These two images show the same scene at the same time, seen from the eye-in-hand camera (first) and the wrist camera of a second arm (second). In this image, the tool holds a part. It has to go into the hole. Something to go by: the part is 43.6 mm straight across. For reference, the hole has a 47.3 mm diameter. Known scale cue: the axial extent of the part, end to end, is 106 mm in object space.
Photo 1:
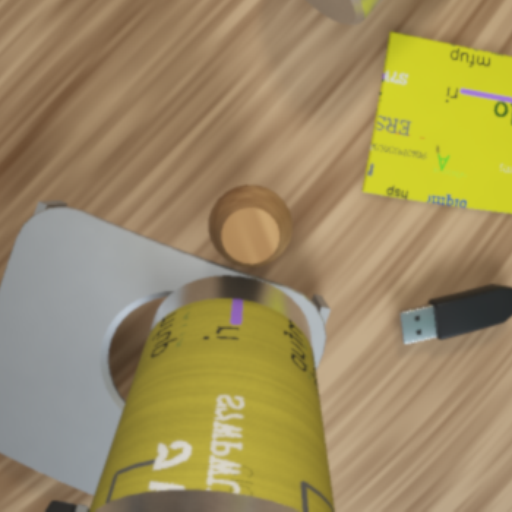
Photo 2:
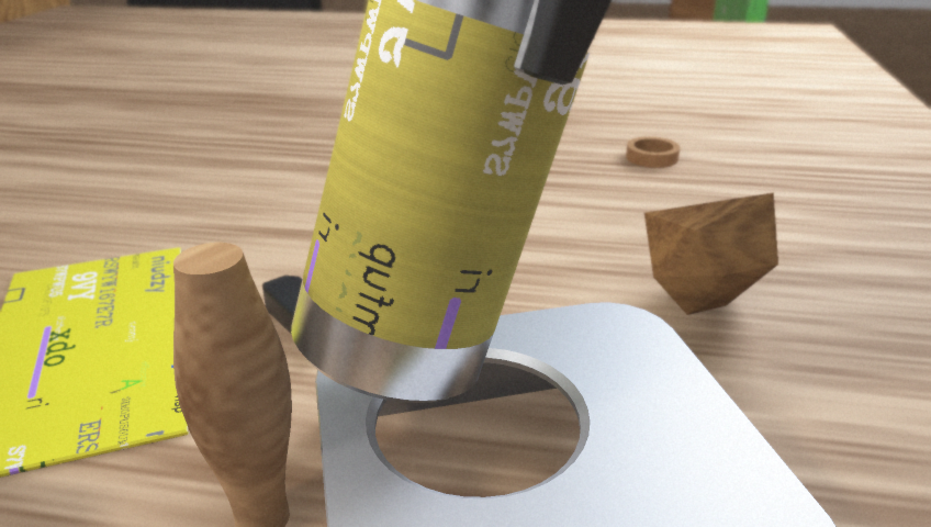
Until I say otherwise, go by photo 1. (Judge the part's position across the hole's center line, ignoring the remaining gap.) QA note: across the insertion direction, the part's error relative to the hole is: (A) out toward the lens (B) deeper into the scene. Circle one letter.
A
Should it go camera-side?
No.
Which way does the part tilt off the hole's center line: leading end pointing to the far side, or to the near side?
Near side
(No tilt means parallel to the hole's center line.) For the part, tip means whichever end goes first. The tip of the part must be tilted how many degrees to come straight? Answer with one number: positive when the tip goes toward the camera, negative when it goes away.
-19°
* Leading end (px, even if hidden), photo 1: (231, 337)
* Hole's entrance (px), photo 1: (182, 368)
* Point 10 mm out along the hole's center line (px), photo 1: (178, 378)
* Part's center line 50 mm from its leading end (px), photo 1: (219, 464)
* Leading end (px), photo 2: (385, 352)
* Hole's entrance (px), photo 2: (477, 413)
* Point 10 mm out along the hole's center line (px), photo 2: (477, 378)
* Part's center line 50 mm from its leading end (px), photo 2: (446, 142)
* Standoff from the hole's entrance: 13.7 mm
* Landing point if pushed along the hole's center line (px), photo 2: (389, 399)
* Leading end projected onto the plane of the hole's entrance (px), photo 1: (232, 325)
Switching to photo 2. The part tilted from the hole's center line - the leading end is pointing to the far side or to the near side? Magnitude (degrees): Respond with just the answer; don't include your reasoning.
Near side, 8°
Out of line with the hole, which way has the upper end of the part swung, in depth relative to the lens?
Away from the lens
